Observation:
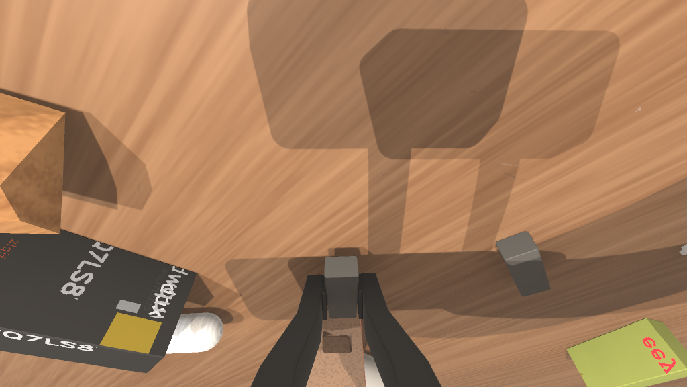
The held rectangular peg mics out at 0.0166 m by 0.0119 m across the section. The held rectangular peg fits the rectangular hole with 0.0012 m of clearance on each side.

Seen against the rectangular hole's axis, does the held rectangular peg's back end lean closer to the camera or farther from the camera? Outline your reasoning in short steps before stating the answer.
Tip at (342, 308)
30 mm back along its center line: (341, 285)
If it were straight, that would be at (348, 283)
The difference has a component of 3.3 px closer to the camera
At about 1.67 px/mm, that's 3.3 / 1.67 = 2.0 mm
Its back end leans asin(2.0 / 30) = 4° that way, so its tip points farther from the camera
=> Closer
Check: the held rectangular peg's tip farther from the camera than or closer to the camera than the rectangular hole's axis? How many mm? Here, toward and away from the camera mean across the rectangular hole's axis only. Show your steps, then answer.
Tip at (342, 308), rectangular hole at (337, 341)
Gap along the axis ≈ 23.9 mm
Pushed straight in, it lands at (338, 325)
Its miss has a component of 15.8 px farther from the camera
Scale that way ≈ 1.57 px/mm
Offset = 15.8 / 1.57 = 10.1 mm
=> 10.1 mm farther
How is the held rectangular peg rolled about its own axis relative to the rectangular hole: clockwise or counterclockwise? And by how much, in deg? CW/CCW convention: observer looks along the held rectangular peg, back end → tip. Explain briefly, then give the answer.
Across its tip, its midline runs from (329, 309) to (356, 308)
Matched to the rectangular hole, that would run from (329, 309) to (356, 308)
So it's rolled about 0°
=> 0 degrees
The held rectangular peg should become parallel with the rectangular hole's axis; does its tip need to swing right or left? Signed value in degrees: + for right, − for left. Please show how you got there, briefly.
Tip at (342, 308)
30 mm back along its center line: (341, 285)
If it were straight, that would be at (348, 283)
The difference has a component of 6.0 px left
At about 1.85 px/mm, that's 6.0 / 1.85 = 3.2 mm
Its back end leans asin(3.2 / 30) = 6° that way, so its tip points right
=> -6
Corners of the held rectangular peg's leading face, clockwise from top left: (329, 299), (355, 299), (356, 318), (329, 319)
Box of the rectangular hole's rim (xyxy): [322, 329, 352, 353]
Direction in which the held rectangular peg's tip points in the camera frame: [0.01, 0.71, 0.71]
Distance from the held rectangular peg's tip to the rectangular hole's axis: 10.1 mm
